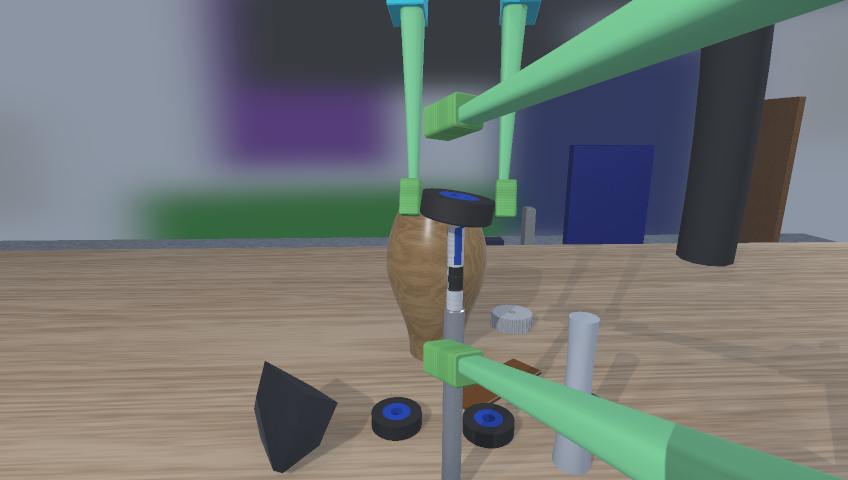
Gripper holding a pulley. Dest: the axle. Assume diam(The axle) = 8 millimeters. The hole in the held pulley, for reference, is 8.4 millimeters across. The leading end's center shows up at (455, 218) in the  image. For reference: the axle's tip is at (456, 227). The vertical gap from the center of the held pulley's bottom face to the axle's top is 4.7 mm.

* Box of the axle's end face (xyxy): [447, 225, 464, 228]
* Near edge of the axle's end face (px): (456, 228)
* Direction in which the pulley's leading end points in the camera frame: [-0.16, 0.96, 0.25]
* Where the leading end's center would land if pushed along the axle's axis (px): (455, 228)
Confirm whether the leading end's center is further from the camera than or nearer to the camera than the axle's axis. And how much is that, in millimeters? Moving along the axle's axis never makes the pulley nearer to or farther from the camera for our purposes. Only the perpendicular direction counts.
Hard to tell from this view: probably between 4 mm nearer and 6 mm further. I'd look again from closer, or from another side.
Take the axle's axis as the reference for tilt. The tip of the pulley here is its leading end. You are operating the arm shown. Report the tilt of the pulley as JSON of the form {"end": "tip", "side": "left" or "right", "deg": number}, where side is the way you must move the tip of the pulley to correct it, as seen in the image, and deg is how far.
{"end": "tip", "side": "right", "deg": 9.0}
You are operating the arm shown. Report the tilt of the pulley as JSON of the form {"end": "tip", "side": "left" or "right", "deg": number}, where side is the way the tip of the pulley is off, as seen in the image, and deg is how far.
{"end": "tip", "side": "left", "deg": 9.0}
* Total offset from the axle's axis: 3 mm
